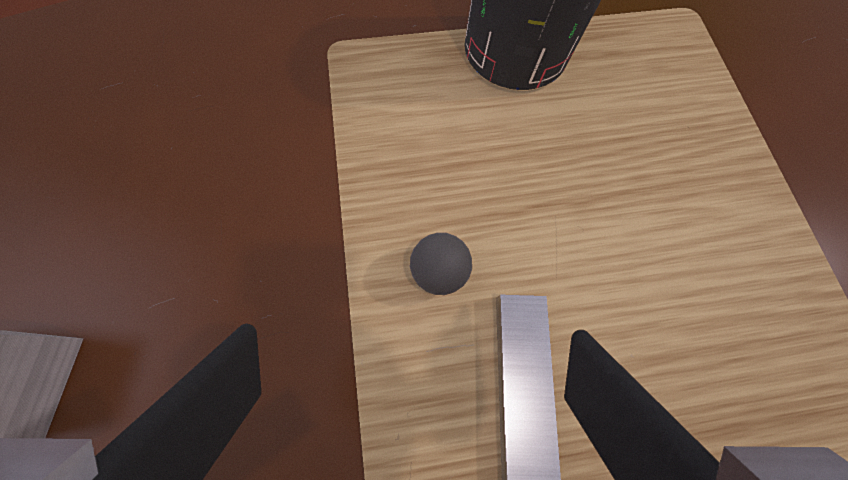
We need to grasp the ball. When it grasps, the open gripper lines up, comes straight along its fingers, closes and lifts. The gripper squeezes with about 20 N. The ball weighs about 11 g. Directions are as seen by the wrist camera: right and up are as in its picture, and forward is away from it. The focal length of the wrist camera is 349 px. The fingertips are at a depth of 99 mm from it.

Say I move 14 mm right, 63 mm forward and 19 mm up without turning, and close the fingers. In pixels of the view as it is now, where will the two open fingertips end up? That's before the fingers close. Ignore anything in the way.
(353, 274) and (541, 277)

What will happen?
The fingers miss it, and close on air.
